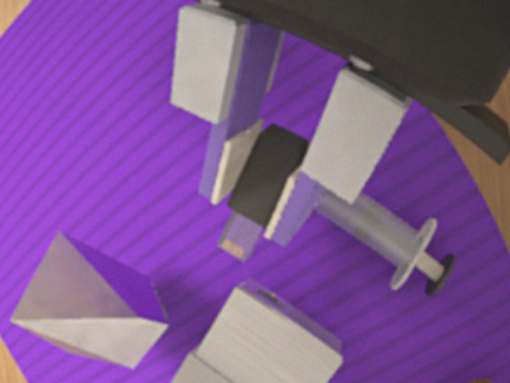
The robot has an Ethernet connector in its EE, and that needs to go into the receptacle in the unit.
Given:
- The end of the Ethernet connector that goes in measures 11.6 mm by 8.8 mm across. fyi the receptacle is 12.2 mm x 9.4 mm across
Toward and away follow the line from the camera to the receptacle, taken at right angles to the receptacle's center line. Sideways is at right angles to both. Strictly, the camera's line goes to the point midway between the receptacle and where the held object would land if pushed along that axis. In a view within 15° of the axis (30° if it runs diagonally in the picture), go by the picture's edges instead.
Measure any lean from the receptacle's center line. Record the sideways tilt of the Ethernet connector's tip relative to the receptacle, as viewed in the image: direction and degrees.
Right, 1.7°

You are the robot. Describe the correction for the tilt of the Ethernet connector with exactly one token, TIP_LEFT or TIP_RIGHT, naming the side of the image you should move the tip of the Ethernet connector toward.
TIP_LEFT

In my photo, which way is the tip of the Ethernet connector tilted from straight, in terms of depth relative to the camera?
Away from the camera

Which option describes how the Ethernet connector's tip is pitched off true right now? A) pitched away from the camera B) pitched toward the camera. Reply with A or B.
A

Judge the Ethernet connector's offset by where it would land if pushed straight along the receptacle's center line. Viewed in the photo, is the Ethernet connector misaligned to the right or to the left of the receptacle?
Left

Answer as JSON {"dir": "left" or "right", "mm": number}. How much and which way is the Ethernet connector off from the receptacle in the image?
{"dir": "left", "mm": 21.1}
